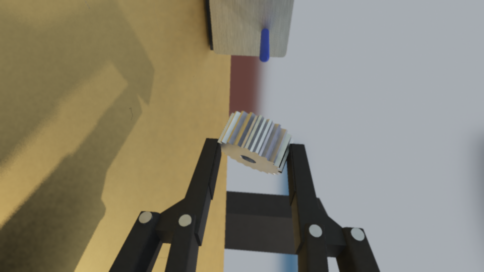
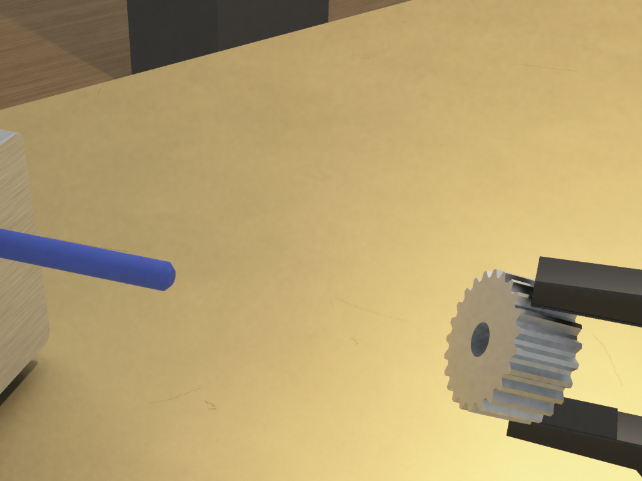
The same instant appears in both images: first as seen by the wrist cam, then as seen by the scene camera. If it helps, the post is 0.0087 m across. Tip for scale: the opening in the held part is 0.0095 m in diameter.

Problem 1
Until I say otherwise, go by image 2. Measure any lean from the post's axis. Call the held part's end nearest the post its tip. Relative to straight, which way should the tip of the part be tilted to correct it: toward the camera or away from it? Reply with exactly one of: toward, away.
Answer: away
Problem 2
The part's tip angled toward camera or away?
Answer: toward
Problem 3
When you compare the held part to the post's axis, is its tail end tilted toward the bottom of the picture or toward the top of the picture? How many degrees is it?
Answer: down, 2°
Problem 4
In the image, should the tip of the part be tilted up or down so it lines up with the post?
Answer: down
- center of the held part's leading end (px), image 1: (260, 130)
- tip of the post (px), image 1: (264, 58)
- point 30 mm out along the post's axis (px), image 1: (263, 76)
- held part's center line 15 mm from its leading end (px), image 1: (250, 153)
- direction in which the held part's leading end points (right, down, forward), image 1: [0.40, -0.85, 0.33]
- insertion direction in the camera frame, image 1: [0.07, -0.69, 0.72]
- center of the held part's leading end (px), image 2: (480, 339)
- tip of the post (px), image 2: (172, 277)
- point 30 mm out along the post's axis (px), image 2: (271, 297)
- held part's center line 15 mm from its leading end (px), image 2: (527, 351)
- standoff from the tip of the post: 89 mm
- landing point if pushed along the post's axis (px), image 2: (173, 277)
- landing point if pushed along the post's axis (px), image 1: (263, 59)
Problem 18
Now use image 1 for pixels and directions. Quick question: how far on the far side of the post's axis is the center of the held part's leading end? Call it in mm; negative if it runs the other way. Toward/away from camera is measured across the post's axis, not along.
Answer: 1
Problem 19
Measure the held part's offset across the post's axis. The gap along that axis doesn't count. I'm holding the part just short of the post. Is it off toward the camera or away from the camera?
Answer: It's off away from the camera.
